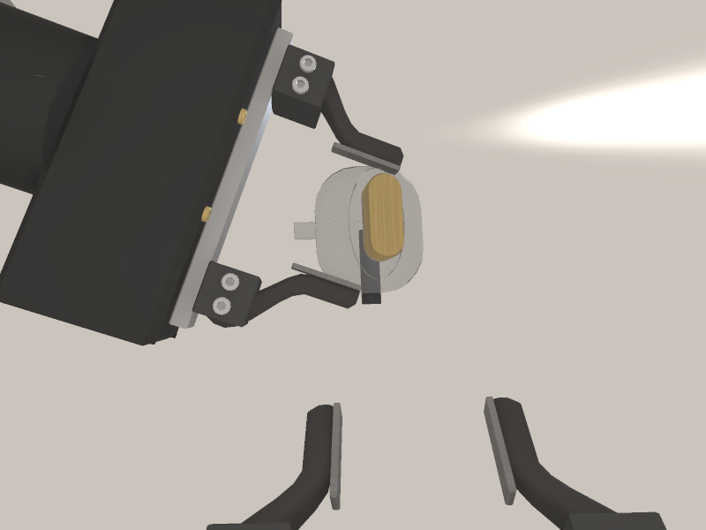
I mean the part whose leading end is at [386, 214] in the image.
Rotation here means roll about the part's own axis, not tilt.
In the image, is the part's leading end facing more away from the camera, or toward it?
Toward
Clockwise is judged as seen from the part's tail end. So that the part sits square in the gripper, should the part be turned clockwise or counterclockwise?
Counterclockwise
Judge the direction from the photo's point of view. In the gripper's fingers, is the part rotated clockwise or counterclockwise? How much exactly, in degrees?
Counterclockwise, 21°
